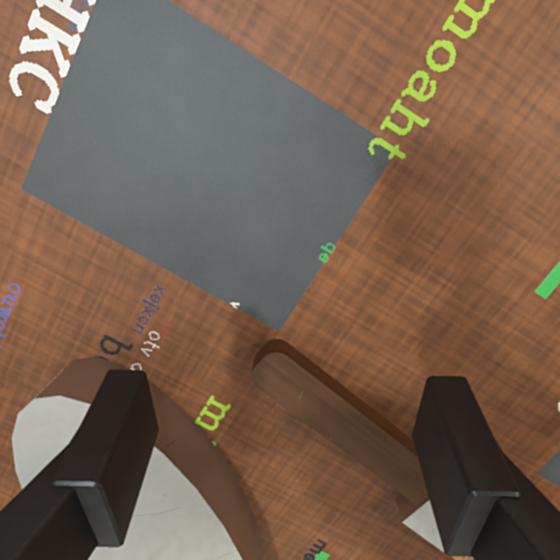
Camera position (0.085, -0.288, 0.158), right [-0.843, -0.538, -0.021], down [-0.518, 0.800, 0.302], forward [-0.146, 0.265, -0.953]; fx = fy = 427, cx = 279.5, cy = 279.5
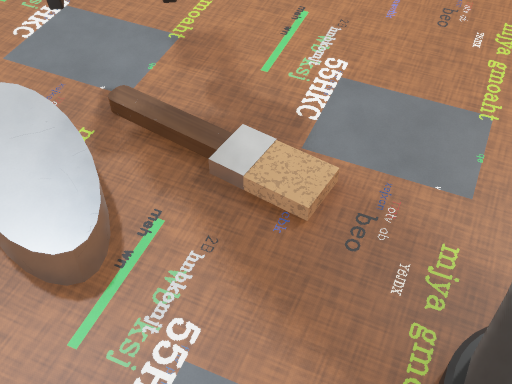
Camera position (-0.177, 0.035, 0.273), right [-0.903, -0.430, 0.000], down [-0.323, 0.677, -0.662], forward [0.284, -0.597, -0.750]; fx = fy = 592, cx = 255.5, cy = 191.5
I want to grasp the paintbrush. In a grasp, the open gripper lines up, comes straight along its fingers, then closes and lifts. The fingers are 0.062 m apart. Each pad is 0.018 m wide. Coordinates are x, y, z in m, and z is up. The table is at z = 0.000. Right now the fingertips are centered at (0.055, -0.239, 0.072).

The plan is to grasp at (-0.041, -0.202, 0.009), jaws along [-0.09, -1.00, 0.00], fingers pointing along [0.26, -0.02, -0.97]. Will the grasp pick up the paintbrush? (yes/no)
yes
